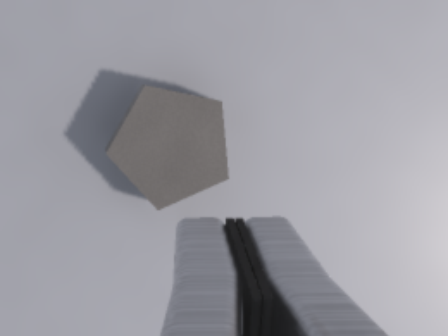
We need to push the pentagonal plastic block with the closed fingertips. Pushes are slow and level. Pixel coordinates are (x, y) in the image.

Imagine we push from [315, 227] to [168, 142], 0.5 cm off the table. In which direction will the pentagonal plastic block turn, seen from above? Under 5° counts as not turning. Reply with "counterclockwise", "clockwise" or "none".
none

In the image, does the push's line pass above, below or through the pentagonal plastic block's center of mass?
Through it

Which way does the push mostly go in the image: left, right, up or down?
left
